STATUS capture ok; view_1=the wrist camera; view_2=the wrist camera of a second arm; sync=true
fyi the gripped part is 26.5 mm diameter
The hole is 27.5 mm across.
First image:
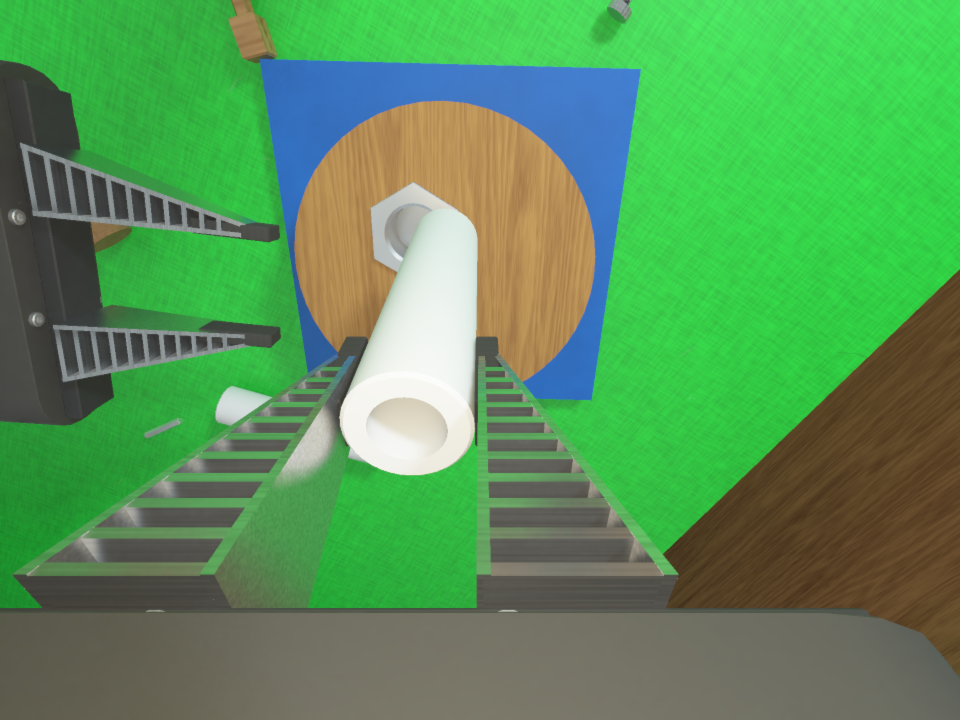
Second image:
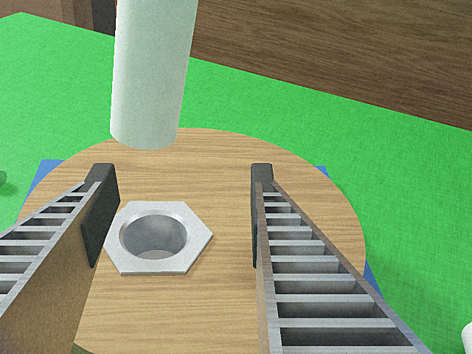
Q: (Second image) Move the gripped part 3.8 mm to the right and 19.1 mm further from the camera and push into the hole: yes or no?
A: No. That move goes the wrong way. Swing the gripped part's rear end 6.9° to the left, pivoting on its tip. Move the gripped part 3.8 mm to the right and 19.1 mm nearer to the camera. Then push it straight in.
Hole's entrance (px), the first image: (414, 235)
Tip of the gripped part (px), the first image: (445, 240)
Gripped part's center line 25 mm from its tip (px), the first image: (441, 261)
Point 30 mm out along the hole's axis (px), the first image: (405, 247)
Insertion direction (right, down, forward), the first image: [0.02, -0.43, 0.90]
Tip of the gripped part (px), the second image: (143, 131)
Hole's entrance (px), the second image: (155, 233)
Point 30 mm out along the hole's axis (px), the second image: (154, 177)
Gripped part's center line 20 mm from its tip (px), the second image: (148, 86)
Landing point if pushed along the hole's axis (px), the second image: (146, 204)
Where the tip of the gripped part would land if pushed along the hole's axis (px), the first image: (452, 226)
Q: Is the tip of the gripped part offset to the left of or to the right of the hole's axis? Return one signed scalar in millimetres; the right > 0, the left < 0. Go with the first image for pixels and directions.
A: 18.9
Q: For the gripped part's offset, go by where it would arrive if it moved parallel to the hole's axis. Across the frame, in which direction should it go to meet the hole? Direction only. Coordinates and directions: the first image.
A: left
